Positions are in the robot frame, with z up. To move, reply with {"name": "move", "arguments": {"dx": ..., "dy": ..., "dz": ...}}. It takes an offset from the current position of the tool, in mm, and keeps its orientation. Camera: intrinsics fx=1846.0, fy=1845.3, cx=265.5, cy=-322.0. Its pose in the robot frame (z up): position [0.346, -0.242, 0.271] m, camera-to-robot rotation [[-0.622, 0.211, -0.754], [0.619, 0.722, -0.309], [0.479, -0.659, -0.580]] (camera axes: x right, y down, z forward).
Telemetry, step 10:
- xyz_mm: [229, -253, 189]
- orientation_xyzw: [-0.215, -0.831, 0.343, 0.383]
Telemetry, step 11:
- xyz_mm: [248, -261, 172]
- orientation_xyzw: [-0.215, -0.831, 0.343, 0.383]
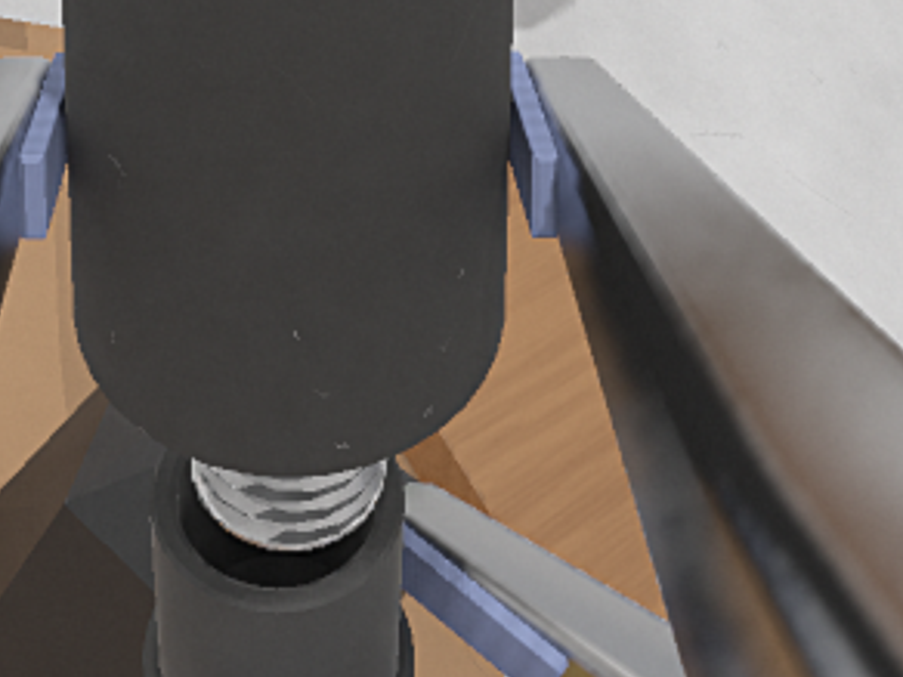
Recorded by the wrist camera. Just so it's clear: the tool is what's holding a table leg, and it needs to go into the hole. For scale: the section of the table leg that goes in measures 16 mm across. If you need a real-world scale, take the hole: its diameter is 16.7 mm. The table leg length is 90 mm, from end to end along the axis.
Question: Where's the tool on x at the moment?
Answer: 248

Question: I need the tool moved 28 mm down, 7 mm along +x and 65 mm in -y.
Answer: {"name": "move", "arguments": {"dx": 7, "dy": -65, "dz": -28}}
